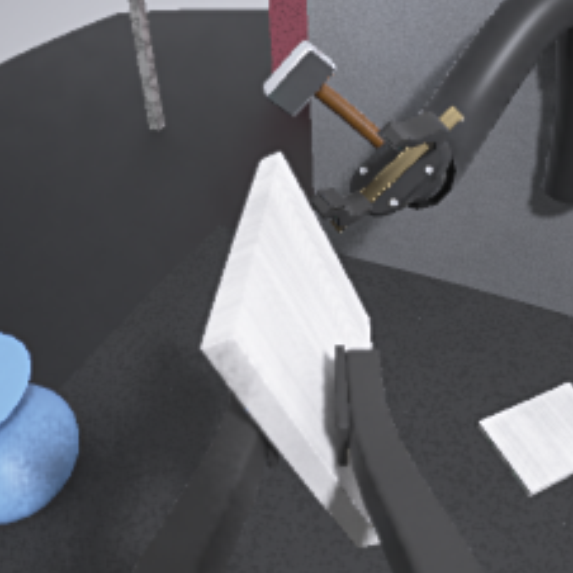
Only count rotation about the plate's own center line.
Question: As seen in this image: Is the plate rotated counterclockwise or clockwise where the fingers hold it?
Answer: counterclockwise
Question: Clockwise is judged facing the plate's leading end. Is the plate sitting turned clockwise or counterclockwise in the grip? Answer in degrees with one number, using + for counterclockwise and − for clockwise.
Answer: -24
